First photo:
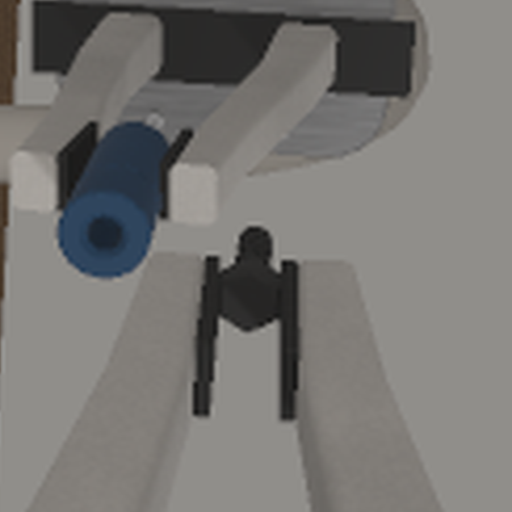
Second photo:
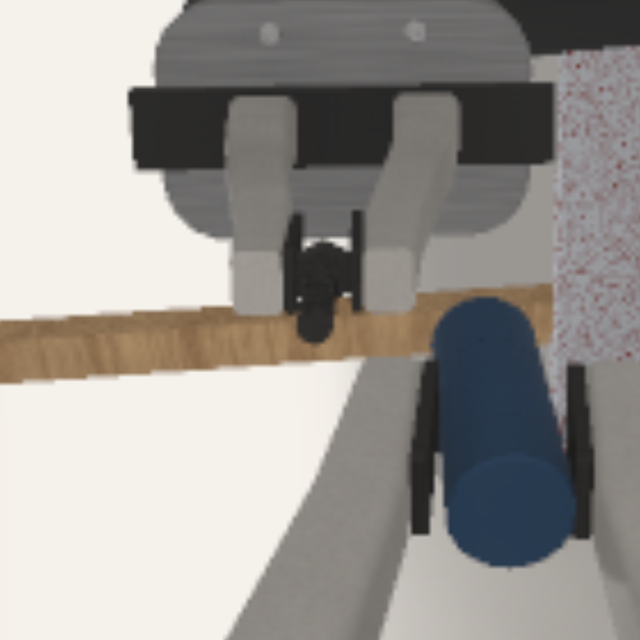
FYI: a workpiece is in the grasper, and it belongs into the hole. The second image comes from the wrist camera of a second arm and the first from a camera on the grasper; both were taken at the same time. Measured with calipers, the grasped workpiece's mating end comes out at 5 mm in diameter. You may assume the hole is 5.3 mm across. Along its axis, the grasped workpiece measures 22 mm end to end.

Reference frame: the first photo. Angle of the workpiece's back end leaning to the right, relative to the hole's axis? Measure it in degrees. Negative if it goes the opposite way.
-1

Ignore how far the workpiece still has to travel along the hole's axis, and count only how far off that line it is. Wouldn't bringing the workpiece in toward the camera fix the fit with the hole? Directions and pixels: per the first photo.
No

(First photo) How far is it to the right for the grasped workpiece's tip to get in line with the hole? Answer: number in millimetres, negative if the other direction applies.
-21.8
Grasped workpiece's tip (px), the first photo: (255, 241)
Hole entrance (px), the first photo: (103, 236)
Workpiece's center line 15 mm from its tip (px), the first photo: (251, 282)
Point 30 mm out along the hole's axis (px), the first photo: (68, 323)
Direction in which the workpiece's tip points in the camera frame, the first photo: [0.07, -0.31, 0.95]
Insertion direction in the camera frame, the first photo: [0.05, -0.31, 0.95]
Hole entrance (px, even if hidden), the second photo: (483, 343)
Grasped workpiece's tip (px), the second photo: (314, 328)
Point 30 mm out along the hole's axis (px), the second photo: (468, 255)
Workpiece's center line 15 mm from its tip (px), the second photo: (321, 283)
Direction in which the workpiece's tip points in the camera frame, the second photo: [0.03, 0.40, -0.92]
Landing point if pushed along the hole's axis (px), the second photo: (313, 338)
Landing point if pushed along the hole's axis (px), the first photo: (255, 234)

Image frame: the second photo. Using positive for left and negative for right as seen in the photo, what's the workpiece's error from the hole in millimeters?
+22.4 mm

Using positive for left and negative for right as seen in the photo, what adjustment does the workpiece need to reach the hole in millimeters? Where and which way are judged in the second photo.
-22.4 mm
